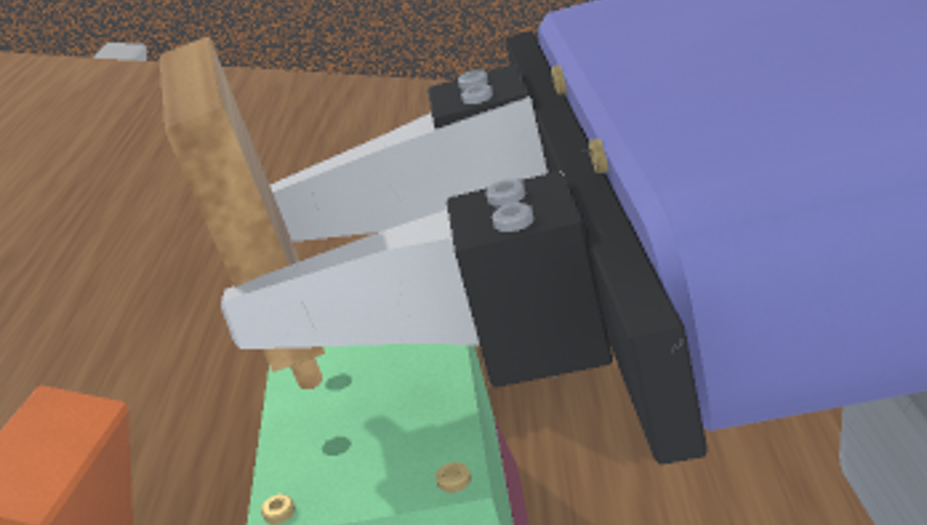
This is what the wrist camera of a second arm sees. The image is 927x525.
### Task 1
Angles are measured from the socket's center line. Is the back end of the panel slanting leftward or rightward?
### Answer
It slants leftward.
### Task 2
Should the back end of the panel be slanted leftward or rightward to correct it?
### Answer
It should be slanted rightward.
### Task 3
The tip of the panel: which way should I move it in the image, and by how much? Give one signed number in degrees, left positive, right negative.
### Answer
3°
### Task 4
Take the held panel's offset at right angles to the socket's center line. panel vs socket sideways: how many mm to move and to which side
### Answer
2.3 mm, right
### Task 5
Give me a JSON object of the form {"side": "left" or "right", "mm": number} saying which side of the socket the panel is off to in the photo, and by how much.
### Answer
{"side": "left", "mm": 2.3}
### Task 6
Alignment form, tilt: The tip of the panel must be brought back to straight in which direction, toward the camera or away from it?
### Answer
The tip must be brought back 6° toward the camera.
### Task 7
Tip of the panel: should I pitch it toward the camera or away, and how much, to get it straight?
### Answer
Toward, 6°
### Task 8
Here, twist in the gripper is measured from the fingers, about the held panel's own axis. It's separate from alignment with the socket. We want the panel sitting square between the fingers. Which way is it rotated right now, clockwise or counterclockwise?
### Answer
Right now it's rotated counterclockwise, by 10°.
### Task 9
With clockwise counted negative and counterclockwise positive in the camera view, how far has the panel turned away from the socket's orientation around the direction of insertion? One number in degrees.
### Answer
+10°
